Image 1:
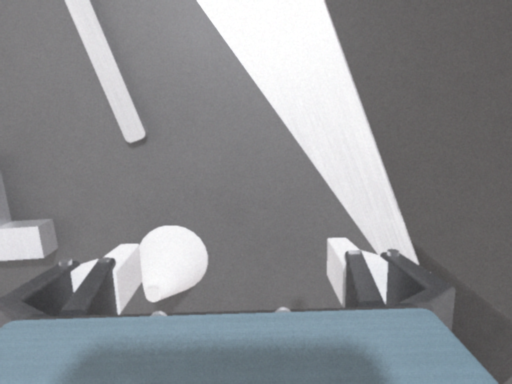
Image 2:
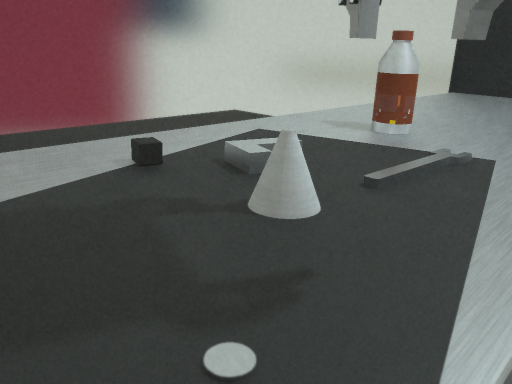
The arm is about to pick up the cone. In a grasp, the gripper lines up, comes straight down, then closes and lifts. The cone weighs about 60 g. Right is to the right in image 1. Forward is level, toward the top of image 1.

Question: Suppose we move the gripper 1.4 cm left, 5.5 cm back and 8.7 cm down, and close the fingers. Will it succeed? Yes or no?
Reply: No

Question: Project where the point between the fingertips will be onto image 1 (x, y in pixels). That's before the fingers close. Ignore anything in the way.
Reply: [221, 283]

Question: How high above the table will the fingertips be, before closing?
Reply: 4.3 cm
